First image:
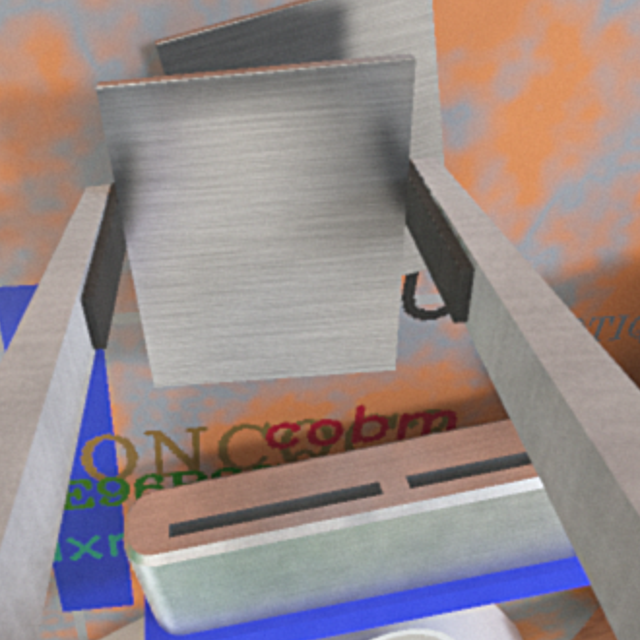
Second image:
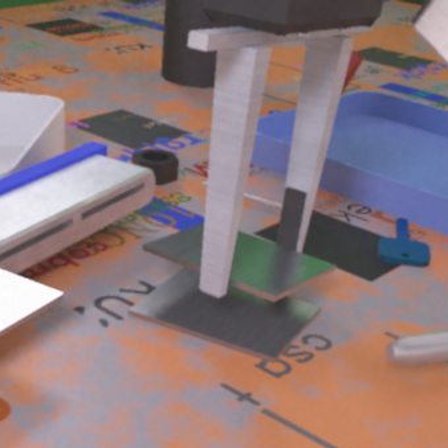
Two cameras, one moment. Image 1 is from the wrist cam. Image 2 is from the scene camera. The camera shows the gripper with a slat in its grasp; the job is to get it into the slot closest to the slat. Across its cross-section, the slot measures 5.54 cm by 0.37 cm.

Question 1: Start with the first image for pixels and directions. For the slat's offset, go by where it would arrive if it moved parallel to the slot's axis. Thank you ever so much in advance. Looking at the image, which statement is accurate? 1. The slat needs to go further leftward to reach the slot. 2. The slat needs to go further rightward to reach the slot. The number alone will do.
1

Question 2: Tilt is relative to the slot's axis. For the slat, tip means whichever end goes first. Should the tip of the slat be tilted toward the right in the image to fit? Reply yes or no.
yes

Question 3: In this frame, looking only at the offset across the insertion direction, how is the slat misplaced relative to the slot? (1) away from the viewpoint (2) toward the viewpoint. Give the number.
1

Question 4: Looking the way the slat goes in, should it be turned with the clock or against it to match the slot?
Against it

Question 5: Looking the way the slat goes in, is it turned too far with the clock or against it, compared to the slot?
With it

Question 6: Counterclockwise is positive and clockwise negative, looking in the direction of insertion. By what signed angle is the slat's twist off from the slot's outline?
-5°
